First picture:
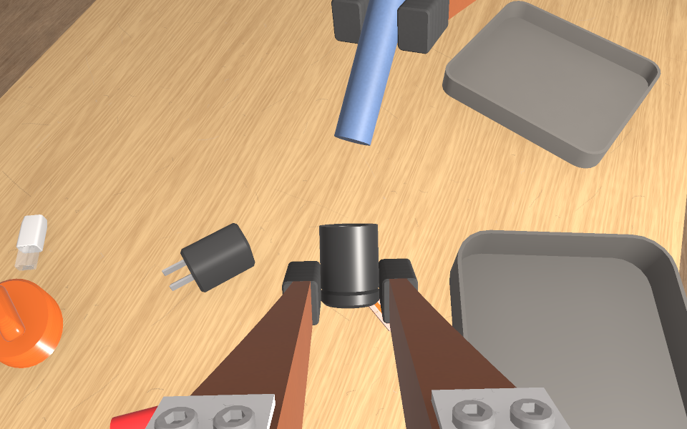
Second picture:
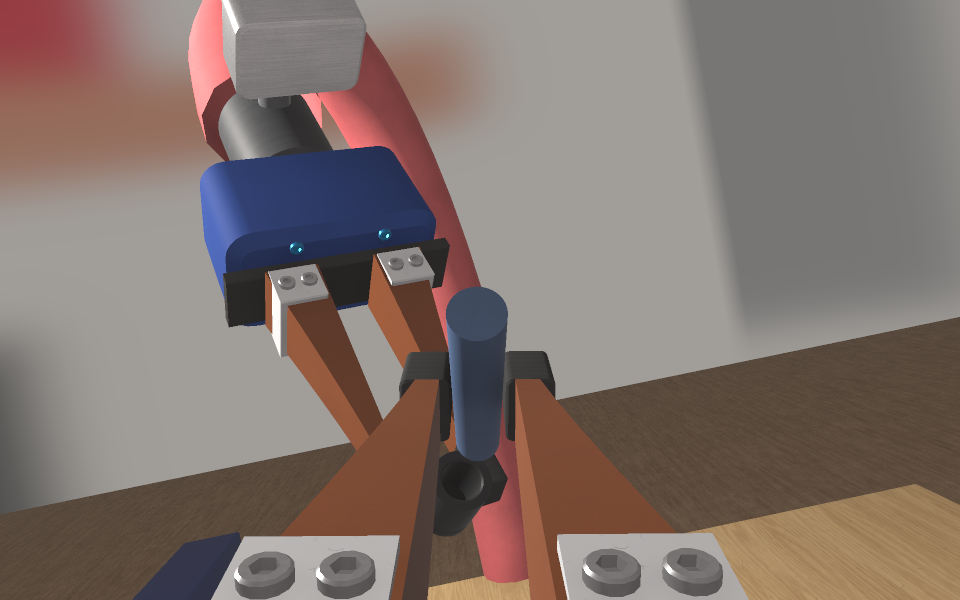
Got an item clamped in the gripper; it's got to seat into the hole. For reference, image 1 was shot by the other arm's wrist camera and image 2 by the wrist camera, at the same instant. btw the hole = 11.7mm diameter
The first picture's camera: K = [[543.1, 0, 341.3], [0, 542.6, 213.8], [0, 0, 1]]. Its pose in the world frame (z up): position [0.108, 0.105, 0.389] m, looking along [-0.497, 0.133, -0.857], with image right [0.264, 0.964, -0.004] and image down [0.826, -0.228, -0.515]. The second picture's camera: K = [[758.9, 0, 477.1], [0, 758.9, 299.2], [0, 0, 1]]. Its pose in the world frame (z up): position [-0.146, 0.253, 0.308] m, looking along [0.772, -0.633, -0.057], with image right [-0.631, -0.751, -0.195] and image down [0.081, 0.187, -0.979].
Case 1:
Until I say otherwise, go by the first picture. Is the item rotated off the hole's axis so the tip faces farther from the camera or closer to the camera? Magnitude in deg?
0 degrees

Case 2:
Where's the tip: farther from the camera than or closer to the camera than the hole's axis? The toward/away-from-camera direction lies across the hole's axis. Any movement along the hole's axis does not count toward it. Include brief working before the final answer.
The first picture: tip at [352, 140], hole at [348, 225]
The second picture: tip at [477, 440], hole at [462, 479]
Let g be the gap along the axis, d the offset away from the first picture's camera, and s the offset to the right in the first picture
s ≈ 1.7 mm
In the first picture it looks 25.4 mm out along the axis: 1.0 g + 0.06 d = 25.4
In the second picture it looks -2.1 mm across the axis (right is positive): 0.79 d - 0.61 s = -2.1
Solving: g = 25.5 mm, d = -1.3 mm
Answer: closer

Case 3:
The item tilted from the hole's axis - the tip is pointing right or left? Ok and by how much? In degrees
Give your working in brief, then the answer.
Tip at [352, 140]
30 mm back along its center line: [377, 43]
If it were straight, that would be at [349, 40]
The difference has a component of 27.8 px right
At about 3.35 px/mm, that's 27.8 / 3.35 = 8.3 mm
Its rear end leans asin(8.3 / 30) = 16° that way, so its tip points left
Answer: left, 16 degrees

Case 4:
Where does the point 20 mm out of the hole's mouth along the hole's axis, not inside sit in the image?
[346, 159]

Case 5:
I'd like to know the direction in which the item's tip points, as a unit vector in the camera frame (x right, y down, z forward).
[-0.25, 0.97, 0.05]

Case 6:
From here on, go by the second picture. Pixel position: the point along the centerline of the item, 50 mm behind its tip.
[477, 357]

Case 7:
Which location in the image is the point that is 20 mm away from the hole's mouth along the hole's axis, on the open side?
[480, 451]

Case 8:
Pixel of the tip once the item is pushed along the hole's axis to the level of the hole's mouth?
[455, 477]

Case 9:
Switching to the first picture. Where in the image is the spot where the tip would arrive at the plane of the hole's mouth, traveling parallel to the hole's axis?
[354, 225]
